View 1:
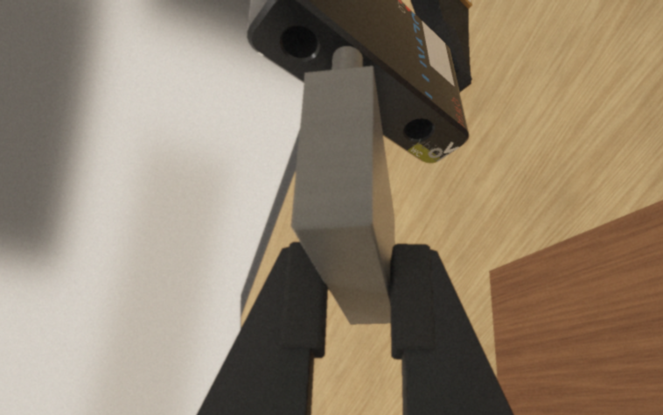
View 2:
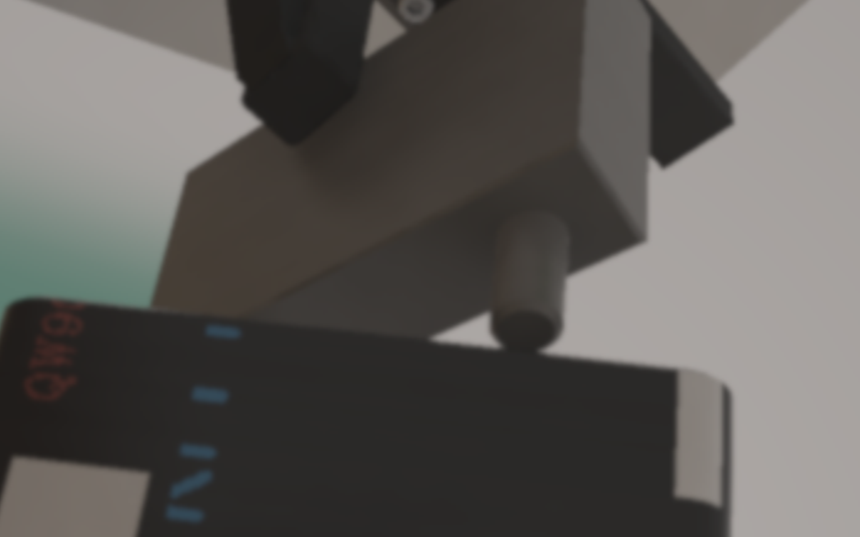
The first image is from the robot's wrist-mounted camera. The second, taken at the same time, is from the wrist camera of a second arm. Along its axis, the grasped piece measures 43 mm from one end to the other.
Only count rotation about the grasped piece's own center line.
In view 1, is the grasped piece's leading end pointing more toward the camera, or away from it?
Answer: away

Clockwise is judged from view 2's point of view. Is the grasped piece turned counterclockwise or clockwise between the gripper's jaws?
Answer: clockwise

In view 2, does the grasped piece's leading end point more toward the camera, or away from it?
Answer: toward

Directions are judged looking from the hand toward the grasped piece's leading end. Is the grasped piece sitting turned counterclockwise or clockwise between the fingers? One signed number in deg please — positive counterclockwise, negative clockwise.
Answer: 9

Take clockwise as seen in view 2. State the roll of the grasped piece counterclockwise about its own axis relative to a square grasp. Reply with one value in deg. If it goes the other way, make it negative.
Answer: -9
